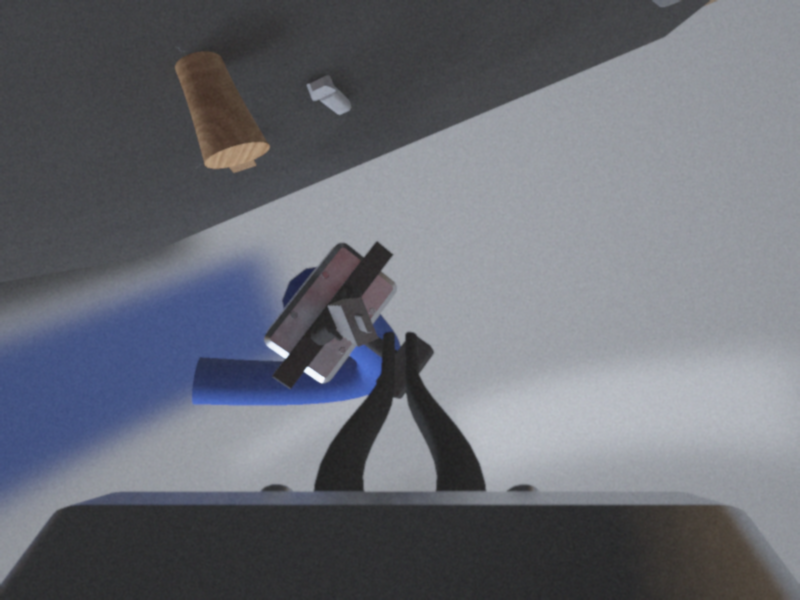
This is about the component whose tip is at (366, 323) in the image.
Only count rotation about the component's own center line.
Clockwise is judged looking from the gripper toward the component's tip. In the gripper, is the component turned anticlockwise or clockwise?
anticlockwise
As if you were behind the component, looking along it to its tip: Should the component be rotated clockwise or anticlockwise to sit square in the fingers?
clockwise
